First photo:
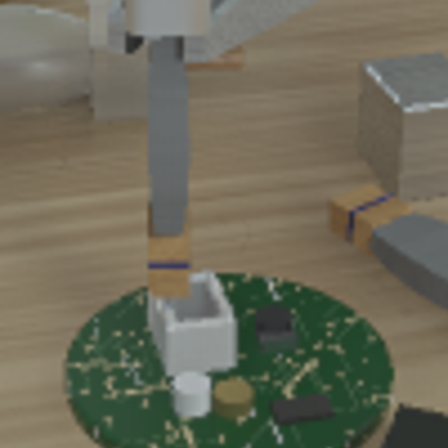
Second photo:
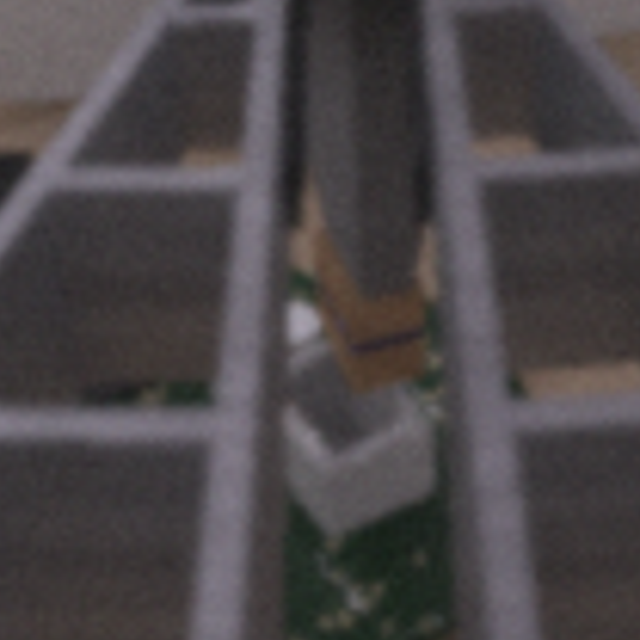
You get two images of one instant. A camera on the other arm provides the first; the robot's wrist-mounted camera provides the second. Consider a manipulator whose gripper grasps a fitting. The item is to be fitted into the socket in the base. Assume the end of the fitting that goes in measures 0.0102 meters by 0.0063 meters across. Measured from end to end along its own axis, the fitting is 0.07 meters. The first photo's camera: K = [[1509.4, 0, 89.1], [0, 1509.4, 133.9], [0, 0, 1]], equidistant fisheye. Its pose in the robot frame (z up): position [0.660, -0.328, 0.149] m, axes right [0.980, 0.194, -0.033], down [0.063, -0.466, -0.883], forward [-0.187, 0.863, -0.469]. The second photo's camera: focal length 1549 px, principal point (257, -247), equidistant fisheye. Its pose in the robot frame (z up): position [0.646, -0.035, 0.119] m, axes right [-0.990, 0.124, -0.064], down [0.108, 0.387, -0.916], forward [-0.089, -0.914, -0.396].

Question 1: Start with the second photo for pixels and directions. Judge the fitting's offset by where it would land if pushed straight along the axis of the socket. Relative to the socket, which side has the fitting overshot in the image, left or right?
Right

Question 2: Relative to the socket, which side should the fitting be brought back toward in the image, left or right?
Left

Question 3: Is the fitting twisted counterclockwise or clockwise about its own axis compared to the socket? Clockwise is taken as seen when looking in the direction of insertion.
Clockwise

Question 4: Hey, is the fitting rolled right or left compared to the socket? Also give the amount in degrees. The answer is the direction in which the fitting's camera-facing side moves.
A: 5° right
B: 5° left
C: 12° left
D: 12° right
C

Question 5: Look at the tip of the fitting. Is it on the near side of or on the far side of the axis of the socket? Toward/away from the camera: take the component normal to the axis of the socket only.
Far side

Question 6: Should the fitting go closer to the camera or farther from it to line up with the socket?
Closer

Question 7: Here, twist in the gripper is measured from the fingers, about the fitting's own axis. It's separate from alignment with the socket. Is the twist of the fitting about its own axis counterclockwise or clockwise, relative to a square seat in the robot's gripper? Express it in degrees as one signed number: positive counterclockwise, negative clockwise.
18
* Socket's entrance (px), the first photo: (191, 298)
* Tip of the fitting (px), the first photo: (169, 280)
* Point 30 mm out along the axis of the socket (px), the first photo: (191, 131)
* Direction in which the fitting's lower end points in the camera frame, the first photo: [0.03, 0.88, 0.47]
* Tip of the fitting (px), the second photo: (369, 350)
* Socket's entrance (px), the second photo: (338, 398)
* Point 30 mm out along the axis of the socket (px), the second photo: (325, 140)
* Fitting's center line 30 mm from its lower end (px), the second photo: (360, 82)
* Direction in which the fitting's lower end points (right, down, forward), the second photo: [0.07, 0.92, 0.40]
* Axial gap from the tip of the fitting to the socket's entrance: 4.1 mm
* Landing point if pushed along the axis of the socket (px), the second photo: (370, 381)
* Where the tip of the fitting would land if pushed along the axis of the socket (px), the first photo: (169, 301)
